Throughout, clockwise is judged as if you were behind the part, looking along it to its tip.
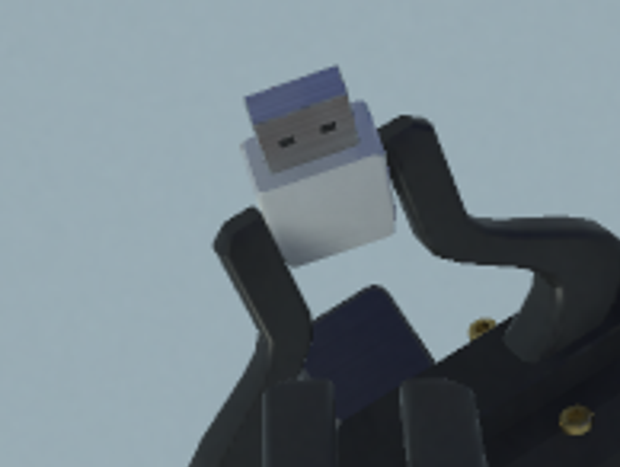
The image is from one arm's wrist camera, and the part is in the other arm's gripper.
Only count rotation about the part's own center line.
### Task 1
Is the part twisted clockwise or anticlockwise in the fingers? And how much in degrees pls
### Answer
anticlockwise, 15°
